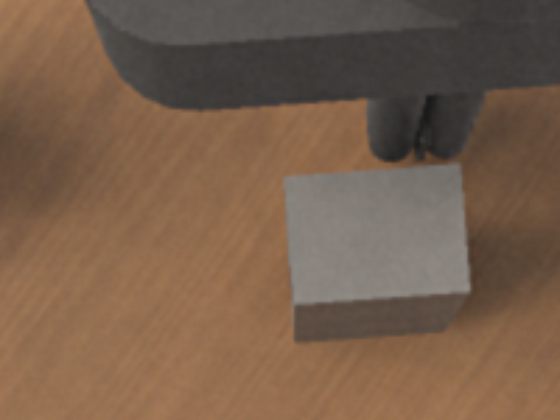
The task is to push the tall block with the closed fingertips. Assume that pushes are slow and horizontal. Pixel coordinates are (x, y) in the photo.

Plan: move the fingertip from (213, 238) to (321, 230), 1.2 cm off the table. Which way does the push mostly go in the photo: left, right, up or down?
right

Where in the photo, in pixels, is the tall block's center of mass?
(370, 260)

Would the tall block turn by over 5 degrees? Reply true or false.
true
